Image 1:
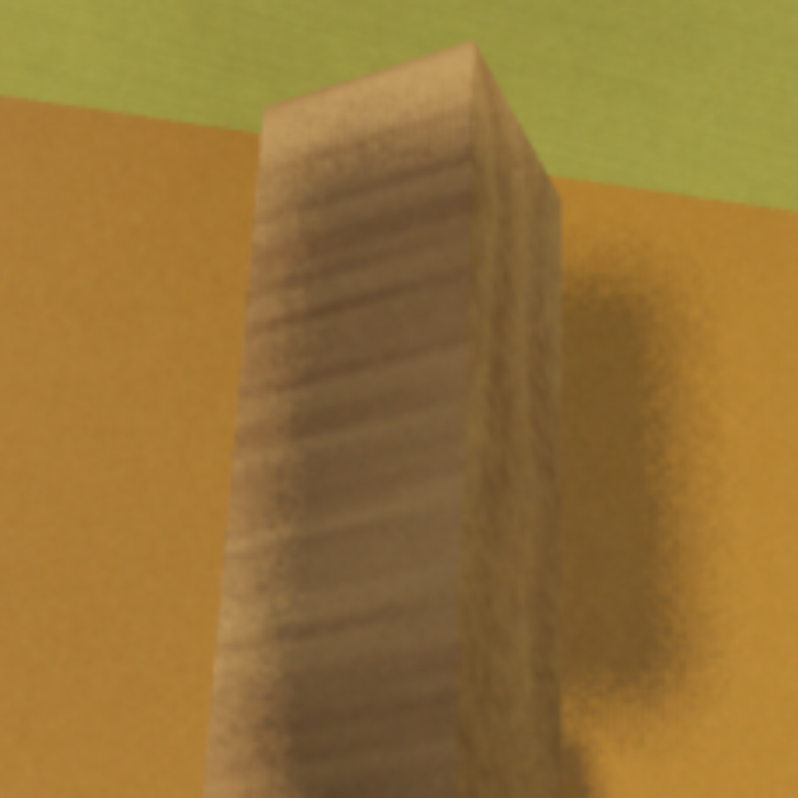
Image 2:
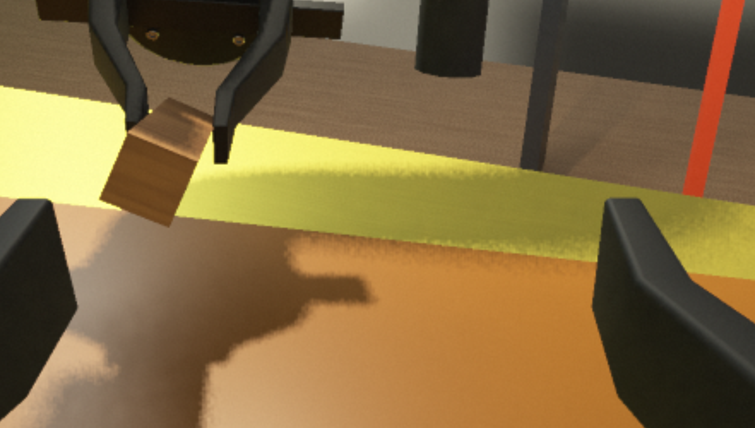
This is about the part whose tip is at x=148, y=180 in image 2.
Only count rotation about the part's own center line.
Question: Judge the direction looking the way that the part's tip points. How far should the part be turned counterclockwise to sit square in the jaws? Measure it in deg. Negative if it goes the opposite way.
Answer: -21
